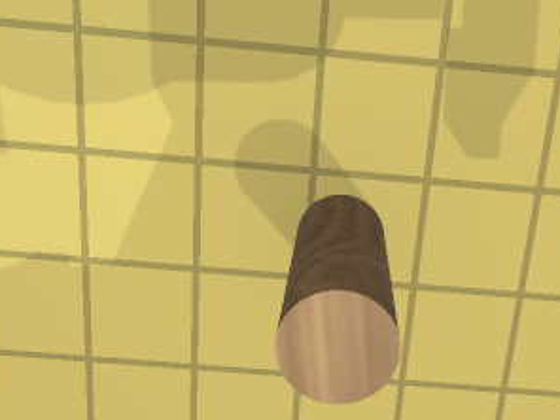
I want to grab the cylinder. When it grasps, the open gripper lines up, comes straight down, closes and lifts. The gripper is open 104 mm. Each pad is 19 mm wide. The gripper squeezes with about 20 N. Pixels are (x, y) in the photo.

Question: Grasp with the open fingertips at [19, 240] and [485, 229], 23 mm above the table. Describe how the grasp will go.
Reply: It's held firmly, and lifts cleanly.
